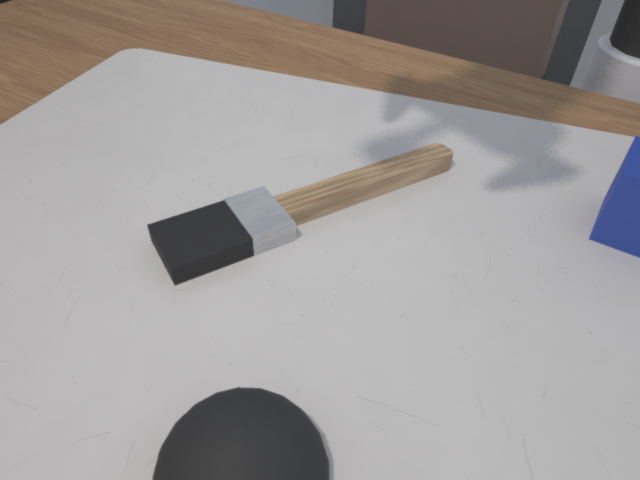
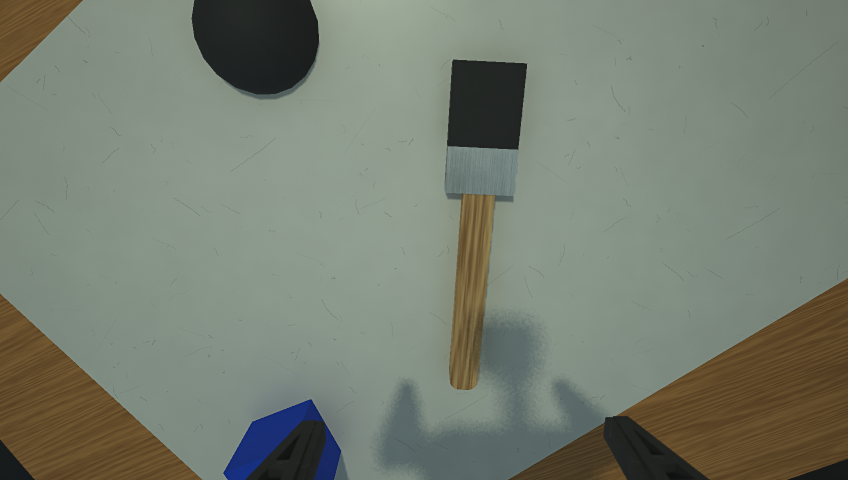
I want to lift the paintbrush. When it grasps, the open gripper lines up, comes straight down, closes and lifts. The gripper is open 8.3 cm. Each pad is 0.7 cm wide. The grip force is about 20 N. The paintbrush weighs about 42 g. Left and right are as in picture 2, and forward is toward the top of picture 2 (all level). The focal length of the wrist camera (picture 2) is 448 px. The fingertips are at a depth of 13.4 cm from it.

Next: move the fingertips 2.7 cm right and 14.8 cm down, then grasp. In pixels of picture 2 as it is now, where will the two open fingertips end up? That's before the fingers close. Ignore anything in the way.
[421, 267] and [555, 264]

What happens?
It's held firmly, and lifts cleanly.
